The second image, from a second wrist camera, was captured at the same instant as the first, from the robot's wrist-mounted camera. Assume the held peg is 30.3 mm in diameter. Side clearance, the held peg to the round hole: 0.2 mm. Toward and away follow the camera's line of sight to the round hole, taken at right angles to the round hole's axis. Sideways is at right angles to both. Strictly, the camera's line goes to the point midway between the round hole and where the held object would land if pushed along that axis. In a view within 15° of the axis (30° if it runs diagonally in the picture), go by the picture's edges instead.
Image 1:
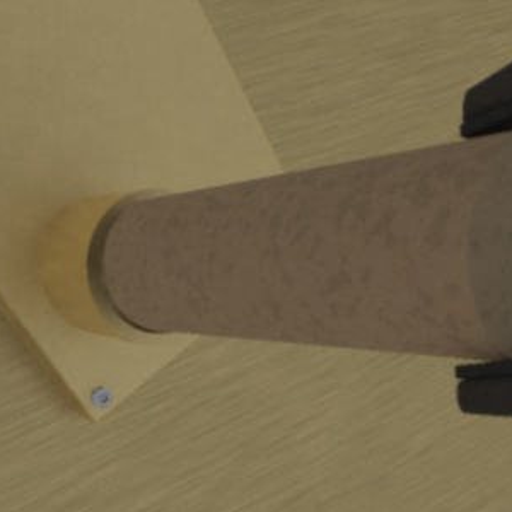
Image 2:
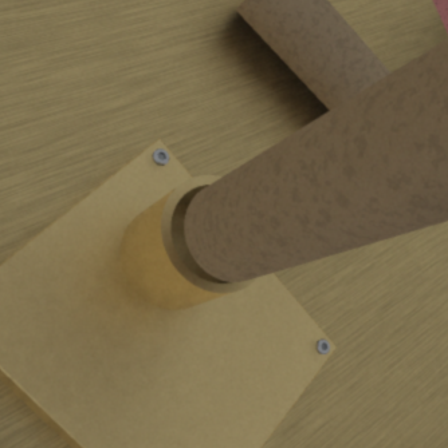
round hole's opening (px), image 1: (160, 269)
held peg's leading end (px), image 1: (163, 265)
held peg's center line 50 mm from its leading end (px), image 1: (292, 259)
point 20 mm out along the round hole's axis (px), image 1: (199, 271)
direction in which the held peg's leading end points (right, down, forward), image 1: [-0.56, -0.16, 0.81]
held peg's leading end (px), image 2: (231, 231)
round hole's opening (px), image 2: (218, 233)
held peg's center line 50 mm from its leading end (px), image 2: (328, 189)
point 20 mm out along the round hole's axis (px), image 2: (251, 216)
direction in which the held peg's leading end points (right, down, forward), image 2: [-0.54, 0.14, 0.83]
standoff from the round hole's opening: 5 mm
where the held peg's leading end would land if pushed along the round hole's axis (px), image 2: (223, 236)
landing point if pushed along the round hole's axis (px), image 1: (154, 265)
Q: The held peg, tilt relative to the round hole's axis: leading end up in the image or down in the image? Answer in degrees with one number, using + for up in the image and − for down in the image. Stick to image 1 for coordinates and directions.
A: -2.2
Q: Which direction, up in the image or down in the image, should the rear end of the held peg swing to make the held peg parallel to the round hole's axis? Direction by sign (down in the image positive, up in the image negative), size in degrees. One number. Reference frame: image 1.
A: 2.2
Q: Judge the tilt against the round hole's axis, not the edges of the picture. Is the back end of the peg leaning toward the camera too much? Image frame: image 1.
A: No
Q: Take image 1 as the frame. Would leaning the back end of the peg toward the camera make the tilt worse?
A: No
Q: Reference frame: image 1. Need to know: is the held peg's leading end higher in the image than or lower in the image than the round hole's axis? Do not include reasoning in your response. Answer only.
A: higher
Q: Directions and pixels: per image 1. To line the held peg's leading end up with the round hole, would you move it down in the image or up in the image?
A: down
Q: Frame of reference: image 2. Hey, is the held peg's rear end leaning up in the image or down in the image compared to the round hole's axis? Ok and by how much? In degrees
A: down, 1.3°
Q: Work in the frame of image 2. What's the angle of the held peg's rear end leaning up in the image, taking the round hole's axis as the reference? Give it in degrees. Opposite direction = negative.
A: -1.3
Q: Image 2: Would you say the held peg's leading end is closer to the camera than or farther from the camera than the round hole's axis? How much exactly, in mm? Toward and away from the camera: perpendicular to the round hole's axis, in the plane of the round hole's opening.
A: farther, 1 mm
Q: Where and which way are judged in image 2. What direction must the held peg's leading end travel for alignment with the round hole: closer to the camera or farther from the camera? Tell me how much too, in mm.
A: closer, 1 mm
